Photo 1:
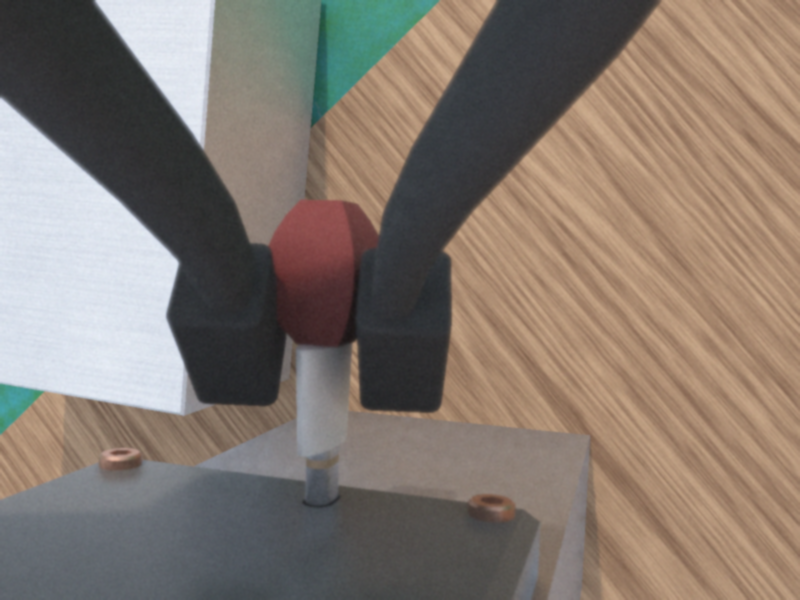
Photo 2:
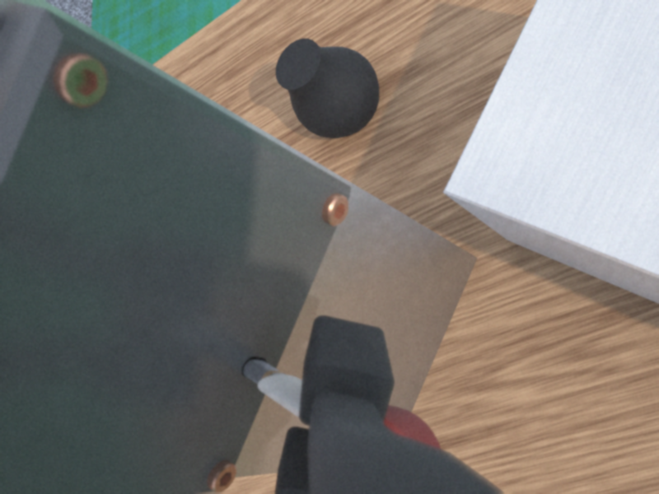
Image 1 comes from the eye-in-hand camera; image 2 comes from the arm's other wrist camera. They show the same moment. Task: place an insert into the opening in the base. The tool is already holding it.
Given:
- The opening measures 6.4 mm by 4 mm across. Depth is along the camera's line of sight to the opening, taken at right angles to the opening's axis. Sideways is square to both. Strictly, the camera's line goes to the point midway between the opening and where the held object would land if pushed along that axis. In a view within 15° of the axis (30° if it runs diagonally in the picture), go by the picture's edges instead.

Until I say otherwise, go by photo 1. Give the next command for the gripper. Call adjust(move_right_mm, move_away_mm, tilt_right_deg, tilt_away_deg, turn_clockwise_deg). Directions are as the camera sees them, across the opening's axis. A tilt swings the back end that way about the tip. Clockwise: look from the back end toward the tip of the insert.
adjust(0.0, 0.3, 0, 0, 0)

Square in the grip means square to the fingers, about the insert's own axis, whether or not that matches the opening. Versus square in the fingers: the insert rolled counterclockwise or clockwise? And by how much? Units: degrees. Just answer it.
Clockwise, 16.2°
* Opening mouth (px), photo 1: (321, 499)
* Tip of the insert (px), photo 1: (321, 498)
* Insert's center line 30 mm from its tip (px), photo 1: (328, 261)
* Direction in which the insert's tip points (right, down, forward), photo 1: [-0.03, 1.00, 0.06]
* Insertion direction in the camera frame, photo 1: [-0.04, 1.00, 0.06]
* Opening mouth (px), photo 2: (254, 367)
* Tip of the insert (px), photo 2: (253, 368)
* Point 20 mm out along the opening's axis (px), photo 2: (338, 420)
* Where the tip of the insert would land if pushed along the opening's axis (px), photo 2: (253, 367)
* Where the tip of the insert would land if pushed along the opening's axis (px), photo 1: (321, 500)
